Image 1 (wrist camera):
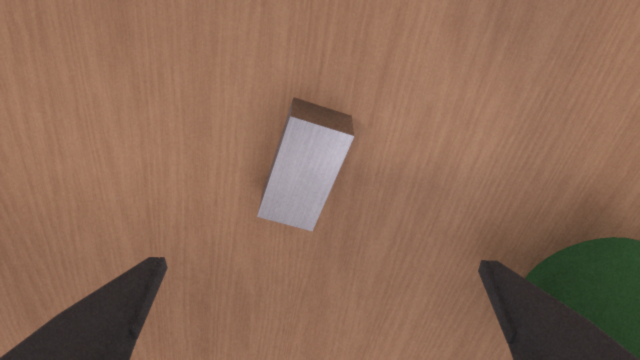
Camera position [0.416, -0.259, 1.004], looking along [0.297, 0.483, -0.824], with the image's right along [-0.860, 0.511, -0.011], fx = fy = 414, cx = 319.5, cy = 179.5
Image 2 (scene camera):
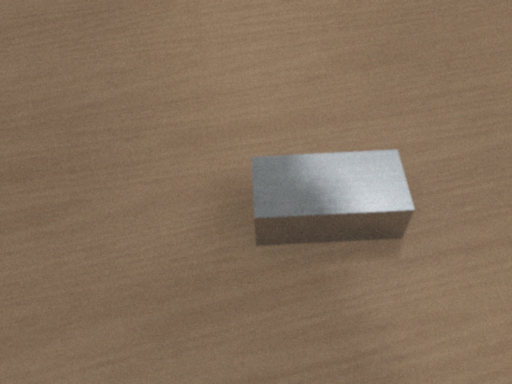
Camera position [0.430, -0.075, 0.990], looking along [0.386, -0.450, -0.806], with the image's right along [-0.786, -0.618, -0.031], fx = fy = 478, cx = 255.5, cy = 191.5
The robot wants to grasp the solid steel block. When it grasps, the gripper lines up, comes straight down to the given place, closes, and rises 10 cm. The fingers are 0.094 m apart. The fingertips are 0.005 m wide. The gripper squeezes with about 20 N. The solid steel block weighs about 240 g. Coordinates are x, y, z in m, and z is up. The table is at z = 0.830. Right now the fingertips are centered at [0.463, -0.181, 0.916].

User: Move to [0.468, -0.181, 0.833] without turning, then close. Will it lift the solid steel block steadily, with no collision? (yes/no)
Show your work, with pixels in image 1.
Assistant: Open fingertips: [213, 137] and [414, 138]
Their height above the table: 0.003 m
Way in: clear.
The fingers overlap it by 0.016 m from their tips.
Width at the pads: 0.030 m
Once gripped, the pads press on it about 20° from head-on.
Weight: about 240 g
Center of mass: [303, 167], 0.013 m horizontally from the middle of where it's gripped
The pads can hold that.
Answer: yes

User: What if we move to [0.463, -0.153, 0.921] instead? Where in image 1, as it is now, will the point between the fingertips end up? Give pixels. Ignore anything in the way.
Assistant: [366, 327]
